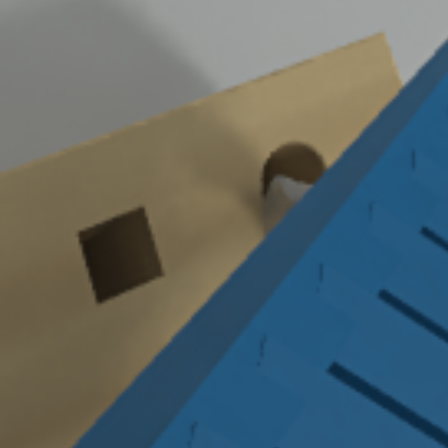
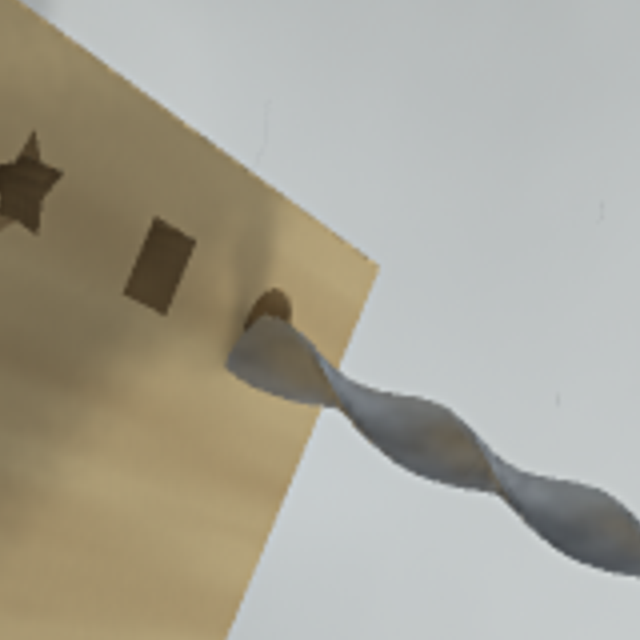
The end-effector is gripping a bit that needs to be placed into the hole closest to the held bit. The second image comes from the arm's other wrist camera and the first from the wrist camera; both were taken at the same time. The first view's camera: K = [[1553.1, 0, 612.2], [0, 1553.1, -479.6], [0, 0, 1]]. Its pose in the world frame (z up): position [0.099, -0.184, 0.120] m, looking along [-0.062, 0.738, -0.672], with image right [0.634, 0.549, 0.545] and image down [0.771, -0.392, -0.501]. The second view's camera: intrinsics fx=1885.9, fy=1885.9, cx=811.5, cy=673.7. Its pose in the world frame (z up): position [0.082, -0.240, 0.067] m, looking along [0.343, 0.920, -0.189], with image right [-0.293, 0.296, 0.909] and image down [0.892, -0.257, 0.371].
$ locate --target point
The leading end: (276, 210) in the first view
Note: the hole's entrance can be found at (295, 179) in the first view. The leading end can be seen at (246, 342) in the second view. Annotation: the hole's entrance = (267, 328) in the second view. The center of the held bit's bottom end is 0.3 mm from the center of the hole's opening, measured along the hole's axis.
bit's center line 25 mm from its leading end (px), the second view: (575, 518)
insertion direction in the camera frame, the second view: [-0.91, -0.37, 0.19]
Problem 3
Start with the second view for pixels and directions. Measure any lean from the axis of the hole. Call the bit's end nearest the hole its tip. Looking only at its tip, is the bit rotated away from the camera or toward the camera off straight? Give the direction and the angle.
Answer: Toward the camera, 4°
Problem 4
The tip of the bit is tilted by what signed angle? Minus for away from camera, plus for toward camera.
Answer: +4°
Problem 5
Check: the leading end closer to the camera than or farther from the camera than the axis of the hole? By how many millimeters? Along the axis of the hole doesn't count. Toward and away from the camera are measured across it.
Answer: closer, 2.5 mm
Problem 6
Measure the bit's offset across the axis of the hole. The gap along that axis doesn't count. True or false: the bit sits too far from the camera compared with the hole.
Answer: False
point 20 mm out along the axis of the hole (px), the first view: (415, 116)
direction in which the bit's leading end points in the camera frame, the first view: [-0.64, 0.41, 0.65]
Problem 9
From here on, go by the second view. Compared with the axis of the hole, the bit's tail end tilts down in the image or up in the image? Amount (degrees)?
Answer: down, 6 deg
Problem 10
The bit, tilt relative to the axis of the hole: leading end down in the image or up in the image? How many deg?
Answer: up, 6 deg
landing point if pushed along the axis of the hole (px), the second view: (242, 340)
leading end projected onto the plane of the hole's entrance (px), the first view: (274, 211)
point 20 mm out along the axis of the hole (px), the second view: (531, 432)
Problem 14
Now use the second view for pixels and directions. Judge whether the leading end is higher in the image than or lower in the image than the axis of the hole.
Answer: lower
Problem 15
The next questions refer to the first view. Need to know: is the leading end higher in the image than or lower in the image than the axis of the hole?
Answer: lower
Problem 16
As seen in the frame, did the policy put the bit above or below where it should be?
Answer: Below
